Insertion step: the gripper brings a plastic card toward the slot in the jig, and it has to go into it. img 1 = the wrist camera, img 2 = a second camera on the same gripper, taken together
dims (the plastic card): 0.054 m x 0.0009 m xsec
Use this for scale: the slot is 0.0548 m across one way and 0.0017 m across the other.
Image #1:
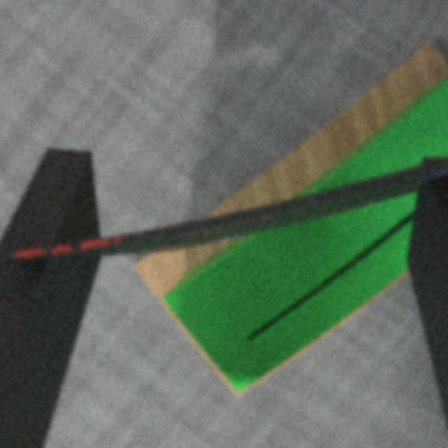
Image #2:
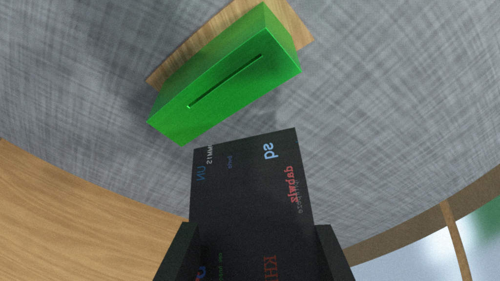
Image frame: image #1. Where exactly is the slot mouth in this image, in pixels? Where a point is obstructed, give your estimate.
(335,276)

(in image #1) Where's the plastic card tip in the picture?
(292,223)

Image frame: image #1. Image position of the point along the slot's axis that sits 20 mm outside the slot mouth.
(343,288)

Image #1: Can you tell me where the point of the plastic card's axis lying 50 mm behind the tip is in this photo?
(278,218)

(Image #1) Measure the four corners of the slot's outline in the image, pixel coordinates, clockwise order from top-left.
(247,335), (415,208), (420,213), (251,340)

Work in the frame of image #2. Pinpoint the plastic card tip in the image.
(242,138)

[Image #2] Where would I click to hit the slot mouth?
(221,82)

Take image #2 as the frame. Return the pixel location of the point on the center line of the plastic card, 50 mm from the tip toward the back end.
(247,235)

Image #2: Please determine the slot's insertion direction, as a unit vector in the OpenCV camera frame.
[0.02, -0.74, 0.68]

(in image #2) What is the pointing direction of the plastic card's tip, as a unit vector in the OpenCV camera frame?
[-0.06, -0.79, 0.61]

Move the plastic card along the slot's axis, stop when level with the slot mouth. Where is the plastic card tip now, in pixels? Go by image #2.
(244,104)

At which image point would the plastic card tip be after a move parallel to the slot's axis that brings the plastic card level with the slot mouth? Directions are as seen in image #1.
(288,216)

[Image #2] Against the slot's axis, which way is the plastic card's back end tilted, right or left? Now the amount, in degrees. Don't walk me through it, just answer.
right, 5 degrees

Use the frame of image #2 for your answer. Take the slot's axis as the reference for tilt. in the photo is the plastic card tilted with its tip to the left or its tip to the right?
left

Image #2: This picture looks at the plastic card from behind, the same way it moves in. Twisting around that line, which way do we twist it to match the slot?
Counterclockwise.

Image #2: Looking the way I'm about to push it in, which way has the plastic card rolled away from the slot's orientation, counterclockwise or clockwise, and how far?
Clockwise, 24°.

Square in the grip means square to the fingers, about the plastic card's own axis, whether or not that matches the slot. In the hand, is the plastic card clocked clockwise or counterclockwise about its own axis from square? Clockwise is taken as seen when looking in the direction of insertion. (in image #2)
counterclockwise

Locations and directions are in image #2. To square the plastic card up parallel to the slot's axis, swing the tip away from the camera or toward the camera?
away

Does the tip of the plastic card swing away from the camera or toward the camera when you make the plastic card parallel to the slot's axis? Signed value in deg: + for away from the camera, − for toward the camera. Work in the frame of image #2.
4

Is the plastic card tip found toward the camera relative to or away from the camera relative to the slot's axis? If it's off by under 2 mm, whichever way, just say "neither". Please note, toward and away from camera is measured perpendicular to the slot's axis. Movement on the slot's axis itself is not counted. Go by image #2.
away

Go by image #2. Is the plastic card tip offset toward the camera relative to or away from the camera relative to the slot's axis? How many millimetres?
away, 14 mm

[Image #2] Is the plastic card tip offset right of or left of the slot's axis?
right

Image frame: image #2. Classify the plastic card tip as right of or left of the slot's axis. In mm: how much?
right, 14 mm
